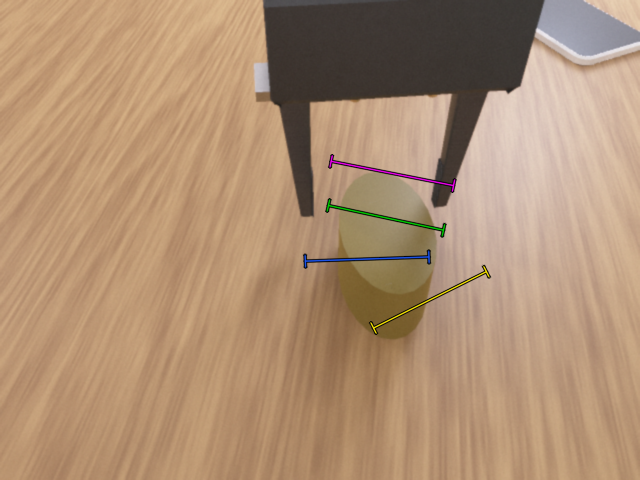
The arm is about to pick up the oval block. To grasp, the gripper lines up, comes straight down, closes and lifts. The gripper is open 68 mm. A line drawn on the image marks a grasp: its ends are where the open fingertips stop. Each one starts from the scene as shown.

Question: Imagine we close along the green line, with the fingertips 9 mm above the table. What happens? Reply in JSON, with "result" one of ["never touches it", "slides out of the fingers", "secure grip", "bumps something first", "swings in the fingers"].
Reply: {"result": "slides out of the fingers"}

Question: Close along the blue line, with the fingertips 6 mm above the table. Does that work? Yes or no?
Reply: Yes
